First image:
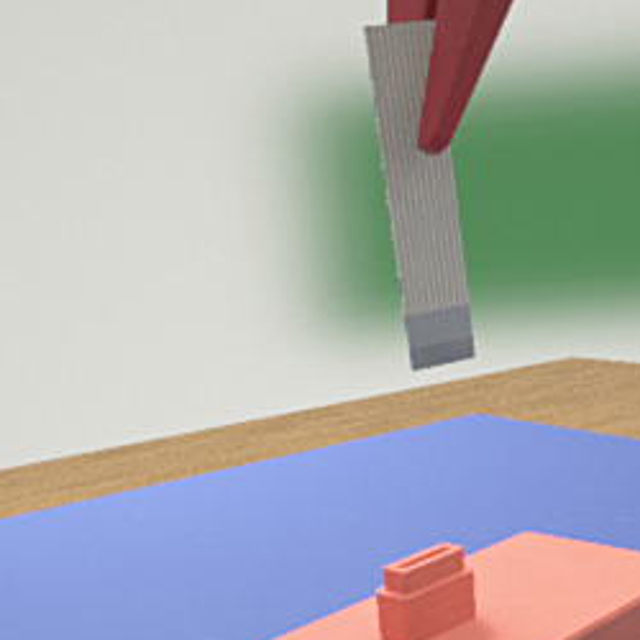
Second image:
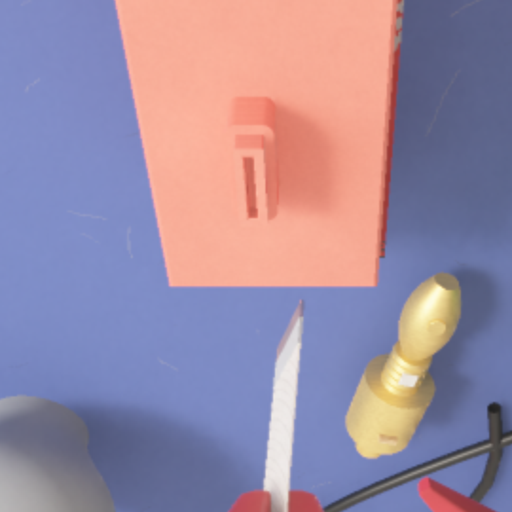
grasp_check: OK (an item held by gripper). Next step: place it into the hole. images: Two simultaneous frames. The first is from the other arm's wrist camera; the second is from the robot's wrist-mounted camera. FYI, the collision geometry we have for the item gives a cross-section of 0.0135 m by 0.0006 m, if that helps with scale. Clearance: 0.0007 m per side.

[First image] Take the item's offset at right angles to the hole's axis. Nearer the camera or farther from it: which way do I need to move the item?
Farther from it.
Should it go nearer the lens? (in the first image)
No
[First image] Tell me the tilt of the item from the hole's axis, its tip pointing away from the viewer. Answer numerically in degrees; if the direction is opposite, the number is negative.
0
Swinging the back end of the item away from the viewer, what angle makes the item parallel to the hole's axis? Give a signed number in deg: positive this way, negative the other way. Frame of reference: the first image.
0
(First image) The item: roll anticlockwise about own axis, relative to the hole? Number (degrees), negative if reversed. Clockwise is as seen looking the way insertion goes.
-21
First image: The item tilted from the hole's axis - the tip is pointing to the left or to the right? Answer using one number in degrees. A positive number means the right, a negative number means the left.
4
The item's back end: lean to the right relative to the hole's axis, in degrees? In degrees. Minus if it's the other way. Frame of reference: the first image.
-4
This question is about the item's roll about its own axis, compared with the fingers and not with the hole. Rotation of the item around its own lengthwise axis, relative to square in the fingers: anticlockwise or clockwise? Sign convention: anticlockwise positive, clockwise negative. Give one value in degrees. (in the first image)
-21
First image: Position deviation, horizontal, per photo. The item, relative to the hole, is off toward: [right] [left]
Right
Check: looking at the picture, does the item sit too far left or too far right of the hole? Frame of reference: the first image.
Too far right
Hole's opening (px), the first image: [424, 557]
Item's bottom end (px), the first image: [444, 364]
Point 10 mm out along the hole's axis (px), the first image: [420, 511]
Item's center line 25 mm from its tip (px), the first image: [425, 224]
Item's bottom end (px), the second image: [290, 324]
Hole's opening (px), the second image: [251, 189]
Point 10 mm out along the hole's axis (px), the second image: [248, 219]
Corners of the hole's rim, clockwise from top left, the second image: [243, 157], [253, 157], [258, 219], [248, 219]
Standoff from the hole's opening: 40.1 mm
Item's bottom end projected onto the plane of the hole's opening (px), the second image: [294, 190]
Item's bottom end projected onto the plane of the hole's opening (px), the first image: [456, 564]
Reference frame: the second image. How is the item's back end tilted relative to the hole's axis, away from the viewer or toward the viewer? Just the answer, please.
Away
